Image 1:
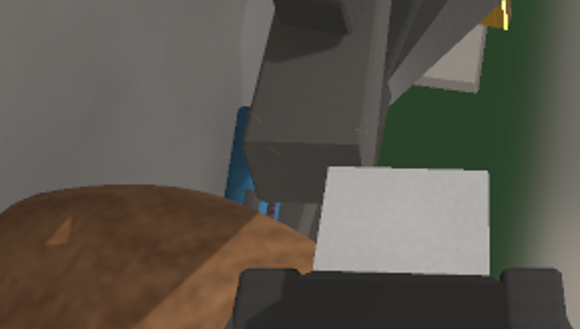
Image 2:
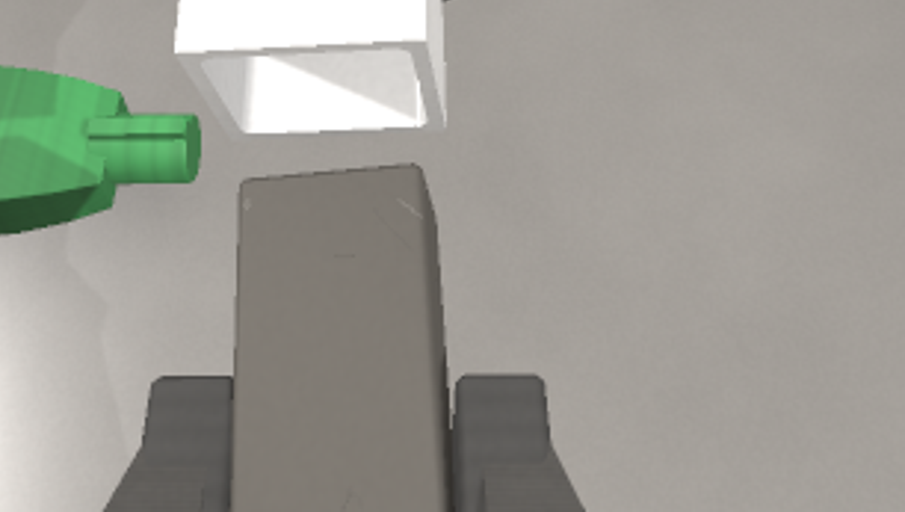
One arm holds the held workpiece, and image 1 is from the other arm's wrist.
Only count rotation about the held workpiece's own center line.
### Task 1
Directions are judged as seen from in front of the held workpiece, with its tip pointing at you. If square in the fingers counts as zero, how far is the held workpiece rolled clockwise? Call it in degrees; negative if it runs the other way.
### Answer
6
